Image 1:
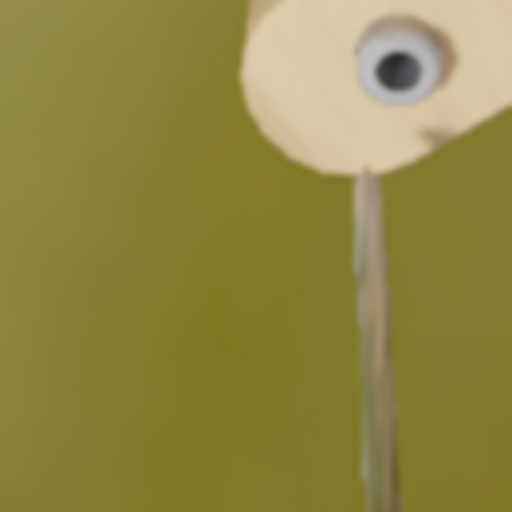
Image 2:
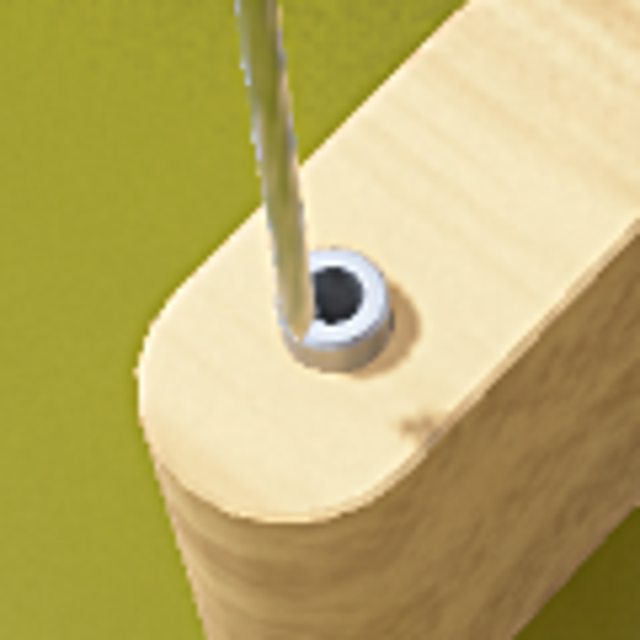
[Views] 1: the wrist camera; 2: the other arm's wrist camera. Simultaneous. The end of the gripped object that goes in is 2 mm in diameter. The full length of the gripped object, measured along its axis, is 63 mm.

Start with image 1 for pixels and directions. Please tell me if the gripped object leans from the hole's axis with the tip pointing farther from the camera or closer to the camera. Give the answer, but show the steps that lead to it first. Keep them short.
Tip at [366, 165]
30 mm back along its center line: [378, 398]
If it were straight, that would be at [366, 412]
The difference has a component of 12.7 px closer to the camera
At about 12.28 px/mm, that's 12.7 / 12.28 = 1.0 mm
Its rear end leans asin(1.0 / 30) = 2° that way, so its tip points farther from the camera
So: Farther
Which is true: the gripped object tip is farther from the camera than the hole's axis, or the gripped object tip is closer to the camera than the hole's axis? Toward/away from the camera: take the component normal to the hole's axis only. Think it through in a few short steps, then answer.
Image 1: tip at [366, 165], hole at [398, 71]
Image 2: tip at [302, 339], hole at [332, 295]
Let g be the gap along the axis, d the offset away from image 1's camera, and s the offset to the right in image 1
s ≈ -2.7 mm
In image 1 it looks 7.2 mm out along the axis: 0.48 g + 0.88 d + 0.02 s = 7.2
In image 2 it looks -2.2 mm out along the axis: 0.45 g - 0.89 d + 0.1 s = -2.2
Solving: g = 5.8 mm, d = 5.1 mm
So: Farther
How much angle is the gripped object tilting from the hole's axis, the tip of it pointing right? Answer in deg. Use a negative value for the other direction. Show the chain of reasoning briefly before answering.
Tip at [366, 165]
30 mm back along its center line: [378, 398]
If it were straight, that would be at [366, 412]
The difference has a component of 11.9 px right
At about 15.7 px/mm, that's 11.9 / 15.7 = 0.8 mm
Its rear end leans asin(0.8 / 30) = 2° that way, so its tip points left
So: -2
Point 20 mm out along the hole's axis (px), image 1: [403, 208]
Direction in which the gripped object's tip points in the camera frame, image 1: [-0.04, -0.49, 0.87]
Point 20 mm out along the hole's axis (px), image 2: [305, 126]
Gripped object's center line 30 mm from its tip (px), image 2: [262, 46]
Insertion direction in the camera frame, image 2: [0.00, 0.35, 0.94]
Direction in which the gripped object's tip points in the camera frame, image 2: [-0.01, 0.39, 0.92]
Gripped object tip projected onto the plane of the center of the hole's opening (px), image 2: [310, 382]
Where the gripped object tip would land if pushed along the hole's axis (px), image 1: [366, 128]
